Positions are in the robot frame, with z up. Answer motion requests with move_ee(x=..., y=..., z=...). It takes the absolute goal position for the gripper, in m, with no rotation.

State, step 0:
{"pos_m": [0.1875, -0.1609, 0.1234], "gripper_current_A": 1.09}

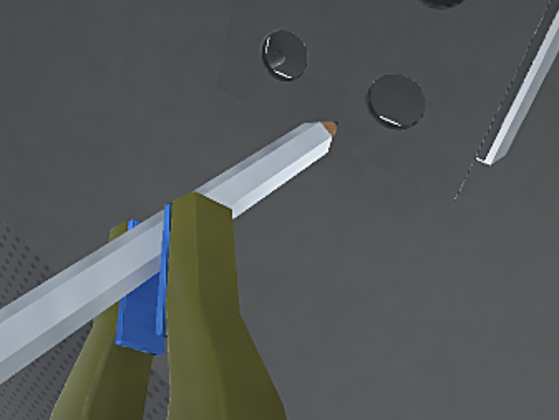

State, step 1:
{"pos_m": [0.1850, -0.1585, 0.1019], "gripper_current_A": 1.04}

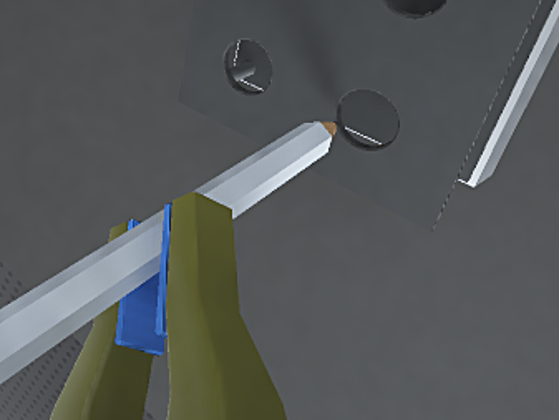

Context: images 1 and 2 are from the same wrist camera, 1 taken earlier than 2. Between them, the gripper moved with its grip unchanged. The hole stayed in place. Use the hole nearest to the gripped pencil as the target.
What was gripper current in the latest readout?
1.04 A

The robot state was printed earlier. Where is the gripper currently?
[0.1850, -0.1585, 0.1019]

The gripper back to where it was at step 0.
move_ee(x=0.1875, y=-0.1609, z=0.1234)
